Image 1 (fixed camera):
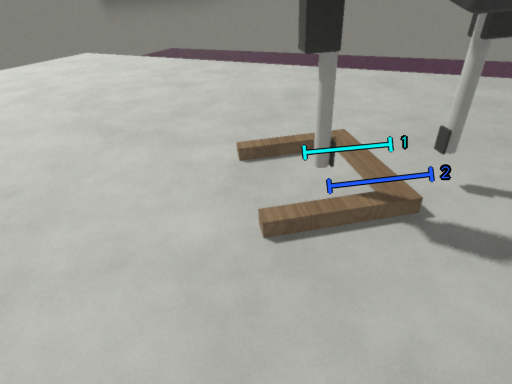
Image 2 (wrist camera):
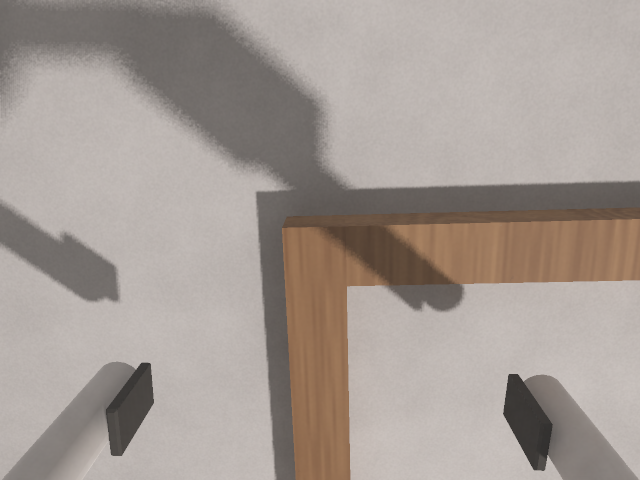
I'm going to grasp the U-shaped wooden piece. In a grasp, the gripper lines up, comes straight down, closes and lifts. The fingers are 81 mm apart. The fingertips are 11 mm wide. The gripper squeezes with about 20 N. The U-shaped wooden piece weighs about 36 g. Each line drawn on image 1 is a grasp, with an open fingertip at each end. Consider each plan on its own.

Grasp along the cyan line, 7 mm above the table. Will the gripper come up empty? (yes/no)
no

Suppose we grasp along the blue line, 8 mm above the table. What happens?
It's held firmly, and lifts cleanly.
